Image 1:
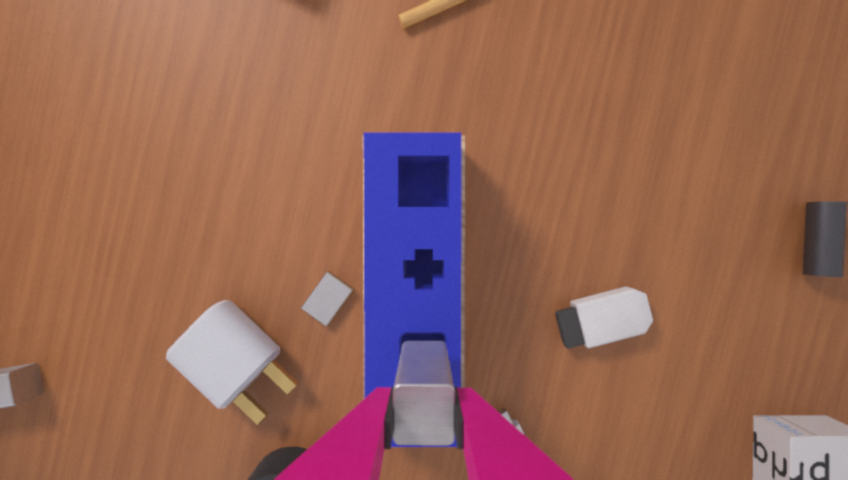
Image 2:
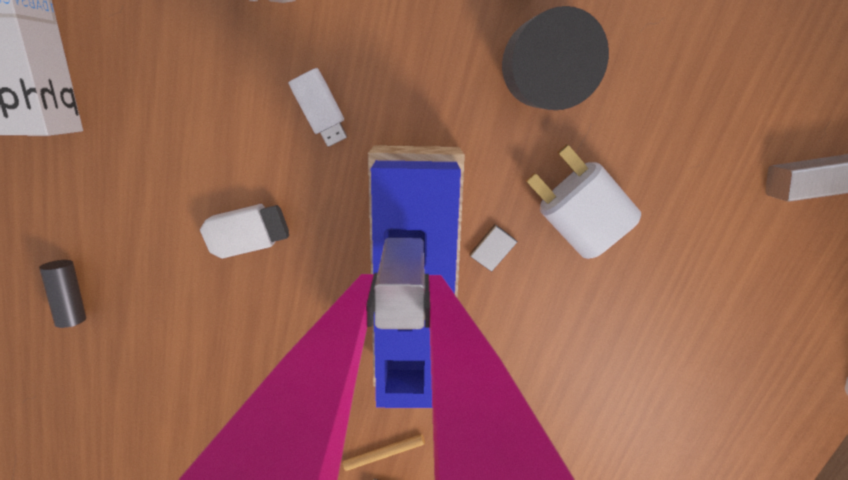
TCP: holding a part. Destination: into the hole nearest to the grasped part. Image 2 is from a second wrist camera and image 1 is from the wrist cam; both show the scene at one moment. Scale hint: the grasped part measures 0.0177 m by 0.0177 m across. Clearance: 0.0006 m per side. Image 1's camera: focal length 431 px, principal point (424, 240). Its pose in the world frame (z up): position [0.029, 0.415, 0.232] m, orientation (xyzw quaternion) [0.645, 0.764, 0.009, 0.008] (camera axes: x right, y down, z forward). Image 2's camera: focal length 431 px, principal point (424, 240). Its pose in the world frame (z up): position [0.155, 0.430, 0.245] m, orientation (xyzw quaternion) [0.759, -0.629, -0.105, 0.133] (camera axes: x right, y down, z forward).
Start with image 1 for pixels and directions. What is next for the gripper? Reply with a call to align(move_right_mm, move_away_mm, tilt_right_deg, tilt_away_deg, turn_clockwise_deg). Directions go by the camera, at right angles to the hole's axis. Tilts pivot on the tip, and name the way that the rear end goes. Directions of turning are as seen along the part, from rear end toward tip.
align(-0.3, 0.0, 0, 0, 0)
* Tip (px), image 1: (424, 362)
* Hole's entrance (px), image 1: (423, 356)
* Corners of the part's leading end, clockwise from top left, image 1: (402, 340), (446, 340), (446, 384), (402, 384)
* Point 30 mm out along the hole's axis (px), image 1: (423, 381)
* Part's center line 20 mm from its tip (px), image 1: (424, 380)
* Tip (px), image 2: (404, 255)
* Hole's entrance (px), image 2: (405, 249)
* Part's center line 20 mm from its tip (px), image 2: (402, 273)
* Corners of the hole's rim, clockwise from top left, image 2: (385, 230), (425, 230), (424, 267), (385, 266)
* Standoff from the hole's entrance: 8.9 mm
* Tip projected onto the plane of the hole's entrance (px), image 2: (404, 249)
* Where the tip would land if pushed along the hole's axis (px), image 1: (424, 356)
